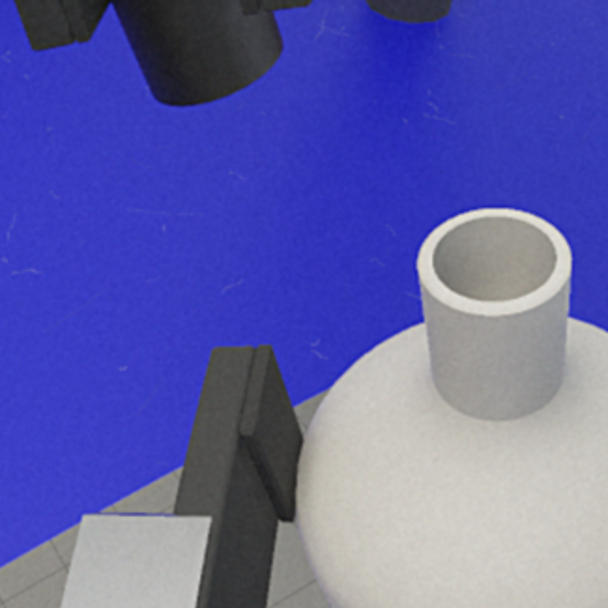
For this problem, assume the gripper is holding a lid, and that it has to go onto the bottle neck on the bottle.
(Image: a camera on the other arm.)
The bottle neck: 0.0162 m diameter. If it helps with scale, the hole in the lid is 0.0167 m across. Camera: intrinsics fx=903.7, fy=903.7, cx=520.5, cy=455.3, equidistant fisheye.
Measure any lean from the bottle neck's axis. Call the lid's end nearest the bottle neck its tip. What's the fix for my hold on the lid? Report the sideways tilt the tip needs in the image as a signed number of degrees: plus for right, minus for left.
-6.2°

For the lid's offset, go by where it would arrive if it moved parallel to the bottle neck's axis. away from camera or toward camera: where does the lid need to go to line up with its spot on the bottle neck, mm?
toward camera, 45 mm

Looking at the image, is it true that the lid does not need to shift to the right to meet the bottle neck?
No

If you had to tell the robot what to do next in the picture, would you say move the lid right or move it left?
I'd say move it right.
